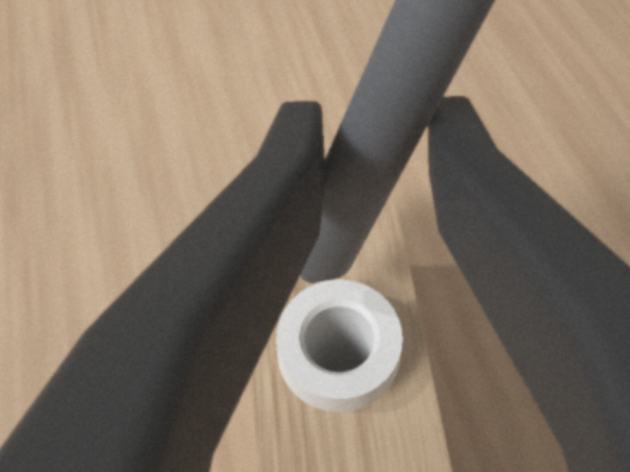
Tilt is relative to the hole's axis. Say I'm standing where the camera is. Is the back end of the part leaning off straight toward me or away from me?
Away

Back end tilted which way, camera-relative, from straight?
Away from the camera.

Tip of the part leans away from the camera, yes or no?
No

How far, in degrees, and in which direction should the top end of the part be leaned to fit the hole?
18° to the left

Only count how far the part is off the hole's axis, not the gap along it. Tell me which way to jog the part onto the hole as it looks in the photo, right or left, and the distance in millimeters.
Right, 6 millimeters

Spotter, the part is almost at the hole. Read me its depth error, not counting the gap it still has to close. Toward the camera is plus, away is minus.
-9 mm

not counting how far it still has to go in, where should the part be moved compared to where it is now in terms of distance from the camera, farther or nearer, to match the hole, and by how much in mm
nearer, 9 mm

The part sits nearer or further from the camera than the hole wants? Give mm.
Further, 9 mm.
